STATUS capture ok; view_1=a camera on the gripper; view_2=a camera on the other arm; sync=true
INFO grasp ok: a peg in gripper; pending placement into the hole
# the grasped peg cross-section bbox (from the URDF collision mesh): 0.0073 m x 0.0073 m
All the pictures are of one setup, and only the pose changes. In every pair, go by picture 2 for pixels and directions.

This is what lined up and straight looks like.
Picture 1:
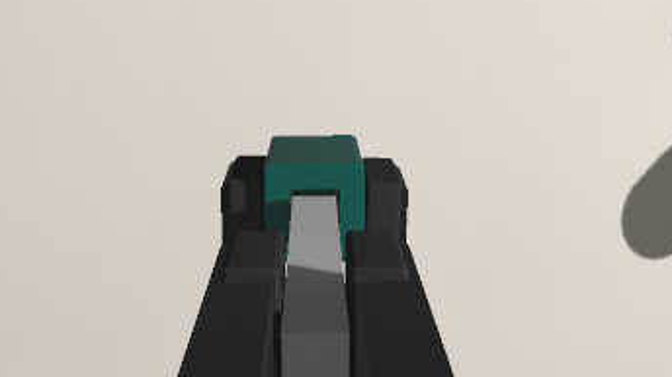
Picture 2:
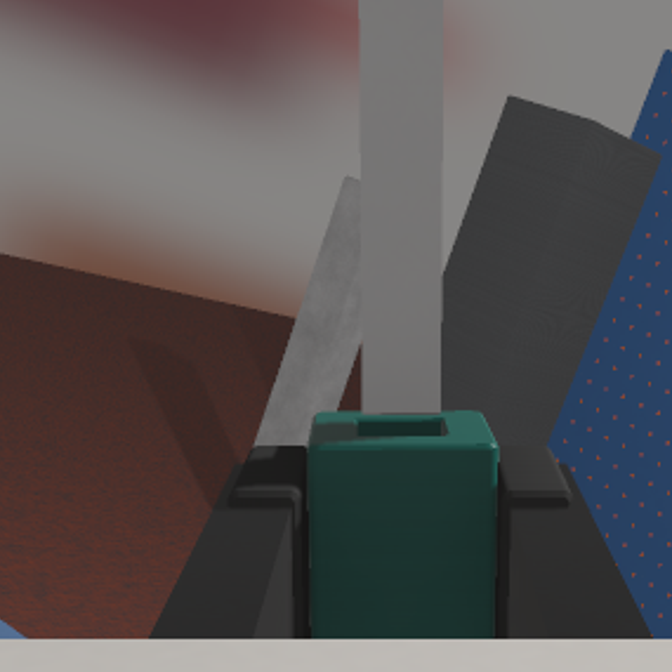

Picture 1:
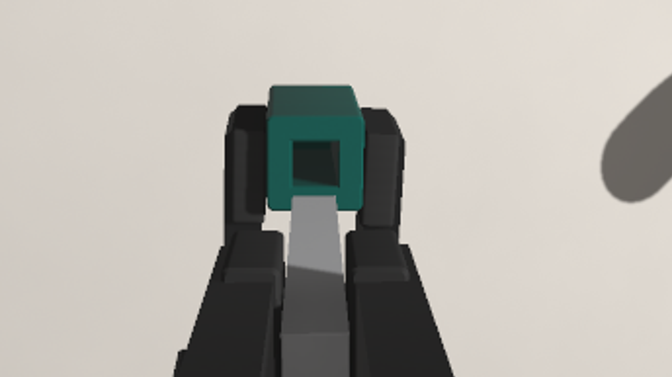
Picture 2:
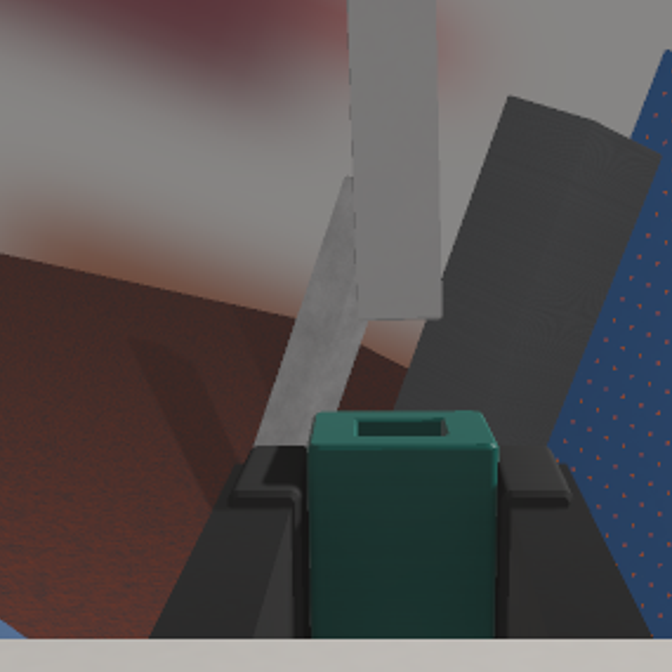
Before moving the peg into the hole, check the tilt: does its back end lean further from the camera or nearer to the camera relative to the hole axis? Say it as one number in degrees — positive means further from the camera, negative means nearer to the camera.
3.4
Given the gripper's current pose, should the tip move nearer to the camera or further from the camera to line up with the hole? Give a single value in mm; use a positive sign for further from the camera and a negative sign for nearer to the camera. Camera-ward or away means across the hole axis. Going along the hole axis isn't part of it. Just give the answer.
6.5
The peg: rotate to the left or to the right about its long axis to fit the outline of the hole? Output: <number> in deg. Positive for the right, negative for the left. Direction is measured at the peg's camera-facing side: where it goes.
-0.7
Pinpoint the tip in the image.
(398, 318)

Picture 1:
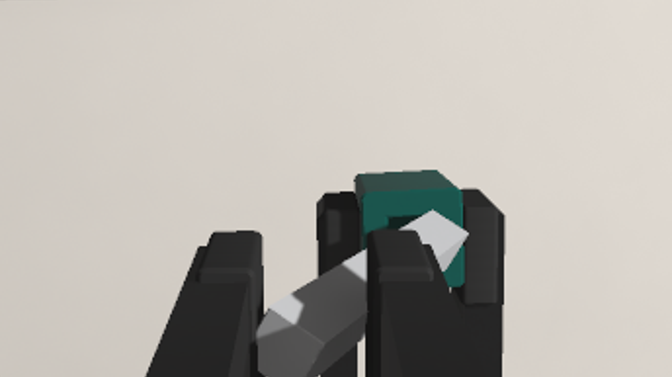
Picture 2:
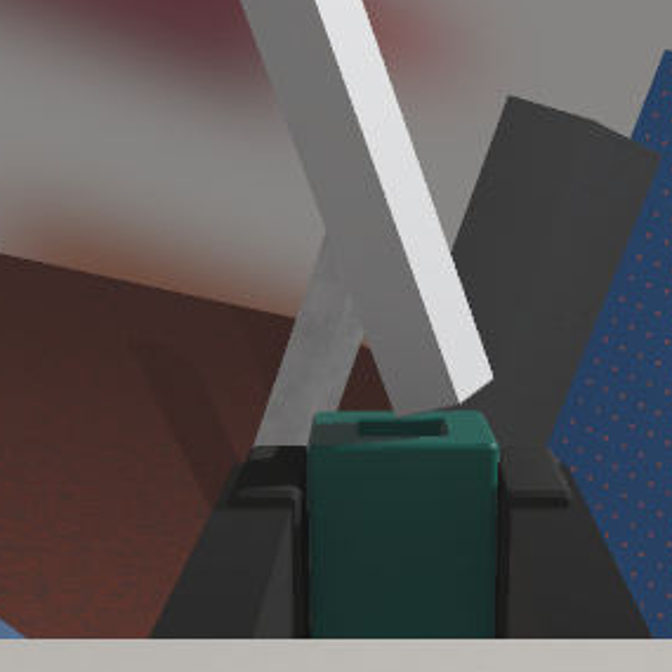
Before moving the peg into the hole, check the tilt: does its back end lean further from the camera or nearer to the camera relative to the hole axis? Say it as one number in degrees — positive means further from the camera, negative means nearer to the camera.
-1.2
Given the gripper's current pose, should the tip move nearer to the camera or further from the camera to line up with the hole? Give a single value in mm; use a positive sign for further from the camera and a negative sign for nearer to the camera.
-0.6
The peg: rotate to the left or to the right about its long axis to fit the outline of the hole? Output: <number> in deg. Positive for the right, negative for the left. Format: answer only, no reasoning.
33.0
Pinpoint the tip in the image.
(445, 399)
